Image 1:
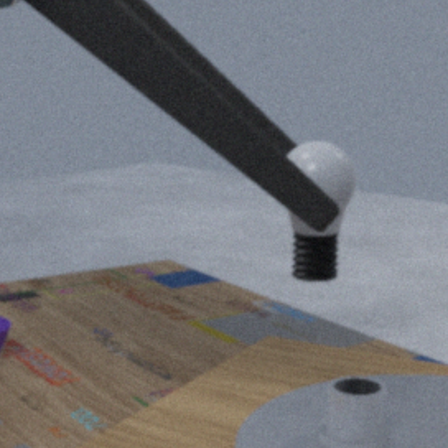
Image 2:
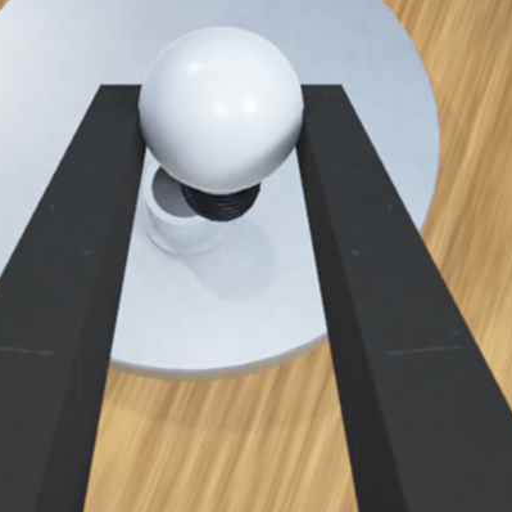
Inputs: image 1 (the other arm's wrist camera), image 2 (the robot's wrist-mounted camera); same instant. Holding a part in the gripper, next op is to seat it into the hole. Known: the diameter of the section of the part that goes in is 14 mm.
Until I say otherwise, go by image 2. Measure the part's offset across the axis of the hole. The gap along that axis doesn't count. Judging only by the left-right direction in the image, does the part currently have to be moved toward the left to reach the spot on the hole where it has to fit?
Yes
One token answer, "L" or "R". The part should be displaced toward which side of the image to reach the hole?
L
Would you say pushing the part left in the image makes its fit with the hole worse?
No
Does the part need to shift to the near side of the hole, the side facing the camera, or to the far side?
far
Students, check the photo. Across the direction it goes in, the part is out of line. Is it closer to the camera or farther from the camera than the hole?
Closer
